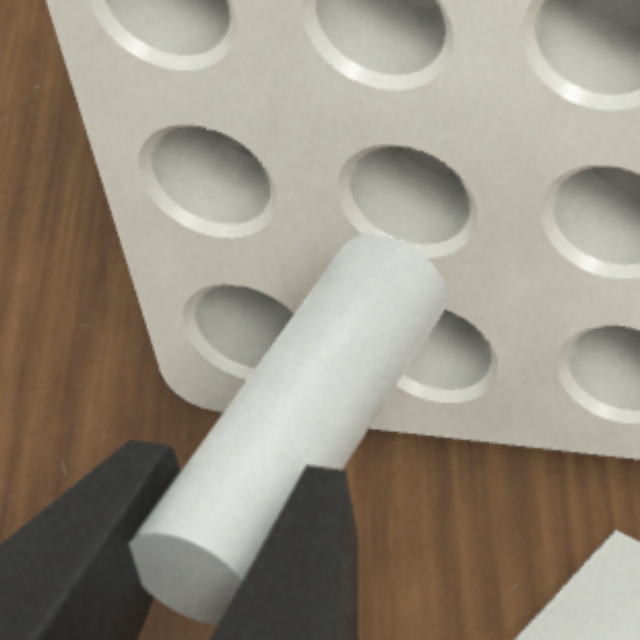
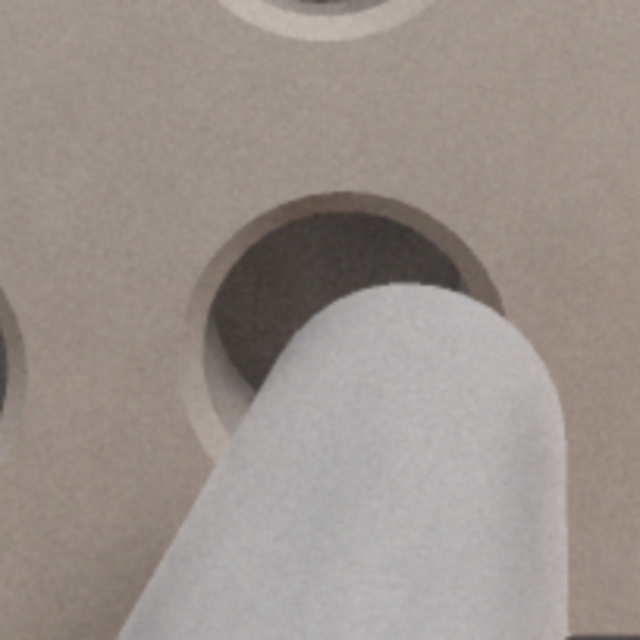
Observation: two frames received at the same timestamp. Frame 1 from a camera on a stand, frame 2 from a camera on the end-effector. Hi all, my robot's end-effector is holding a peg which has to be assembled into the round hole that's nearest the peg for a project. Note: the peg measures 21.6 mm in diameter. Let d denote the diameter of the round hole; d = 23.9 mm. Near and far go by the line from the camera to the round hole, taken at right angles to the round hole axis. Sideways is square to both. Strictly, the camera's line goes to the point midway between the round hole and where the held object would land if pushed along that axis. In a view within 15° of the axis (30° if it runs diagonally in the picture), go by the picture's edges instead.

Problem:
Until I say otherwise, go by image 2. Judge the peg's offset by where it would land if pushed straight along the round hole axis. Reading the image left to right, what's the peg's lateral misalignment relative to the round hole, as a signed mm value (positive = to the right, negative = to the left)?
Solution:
+4 mm

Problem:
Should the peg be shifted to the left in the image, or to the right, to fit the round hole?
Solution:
It should be shifted to the left.

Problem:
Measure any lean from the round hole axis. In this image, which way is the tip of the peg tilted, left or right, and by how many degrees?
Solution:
Right, 9 degrees

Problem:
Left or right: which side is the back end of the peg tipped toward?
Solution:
Left

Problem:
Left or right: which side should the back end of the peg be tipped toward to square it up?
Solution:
Right
